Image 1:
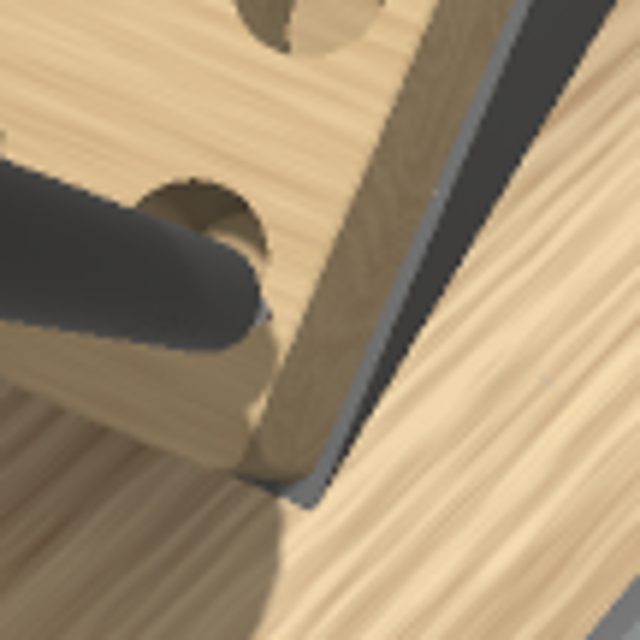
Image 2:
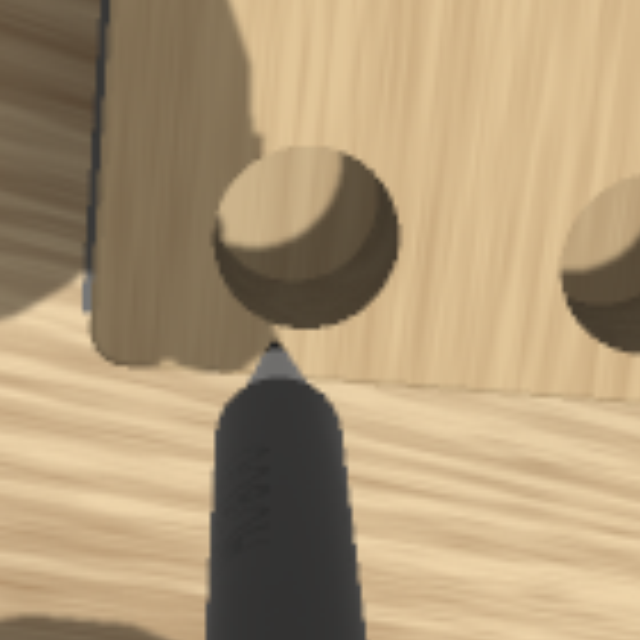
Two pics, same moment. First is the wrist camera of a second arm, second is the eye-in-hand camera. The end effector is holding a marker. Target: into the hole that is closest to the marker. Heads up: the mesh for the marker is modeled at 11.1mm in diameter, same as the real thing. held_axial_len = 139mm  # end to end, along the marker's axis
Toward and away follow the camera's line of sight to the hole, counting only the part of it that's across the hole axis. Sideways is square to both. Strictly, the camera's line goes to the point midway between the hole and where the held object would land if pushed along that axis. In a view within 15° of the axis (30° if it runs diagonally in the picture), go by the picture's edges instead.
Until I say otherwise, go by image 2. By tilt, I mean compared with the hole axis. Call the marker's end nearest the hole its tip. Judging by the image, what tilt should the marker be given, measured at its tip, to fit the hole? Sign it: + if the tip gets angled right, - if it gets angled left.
-2°
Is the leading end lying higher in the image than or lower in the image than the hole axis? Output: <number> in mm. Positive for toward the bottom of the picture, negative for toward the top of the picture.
10.7
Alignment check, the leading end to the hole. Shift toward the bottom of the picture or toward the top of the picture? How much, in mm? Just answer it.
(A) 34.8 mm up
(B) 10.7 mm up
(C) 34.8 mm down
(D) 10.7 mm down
B
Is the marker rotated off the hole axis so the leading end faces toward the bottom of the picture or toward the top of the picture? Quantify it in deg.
Up, 4°
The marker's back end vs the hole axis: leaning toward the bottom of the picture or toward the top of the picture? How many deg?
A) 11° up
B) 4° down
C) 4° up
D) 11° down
B
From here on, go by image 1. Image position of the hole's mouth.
(189,260)
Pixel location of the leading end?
(267,314)
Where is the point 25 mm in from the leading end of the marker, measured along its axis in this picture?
(208,297)
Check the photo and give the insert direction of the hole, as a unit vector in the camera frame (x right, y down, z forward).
[0.19, 0.10, 0.98]
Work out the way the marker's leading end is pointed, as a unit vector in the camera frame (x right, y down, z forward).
[0.14, 0.05, 0.99]
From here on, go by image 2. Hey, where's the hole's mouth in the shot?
(306,238)
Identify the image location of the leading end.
(275,345)
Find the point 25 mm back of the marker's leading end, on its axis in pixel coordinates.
(278,432)
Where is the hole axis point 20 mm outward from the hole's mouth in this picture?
(320,281)
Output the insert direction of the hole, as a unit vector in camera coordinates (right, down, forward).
[-0.02, -0.30, 0.95]
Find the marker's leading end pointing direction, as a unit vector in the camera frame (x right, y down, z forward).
[0.02, -0.37, 0.93]
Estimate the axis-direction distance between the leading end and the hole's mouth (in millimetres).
0.2 mm
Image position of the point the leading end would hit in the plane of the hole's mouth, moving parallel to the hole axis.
(275,344)
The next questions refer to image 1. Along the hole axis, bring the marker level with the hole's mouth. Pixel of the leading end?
(268,314)
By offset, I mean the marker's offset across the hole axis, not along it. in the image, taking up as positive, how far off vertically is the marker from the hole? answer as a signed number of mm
-2.1 mm
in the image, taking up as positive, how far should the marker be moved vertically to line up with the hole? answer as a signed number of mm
+2.1 mm
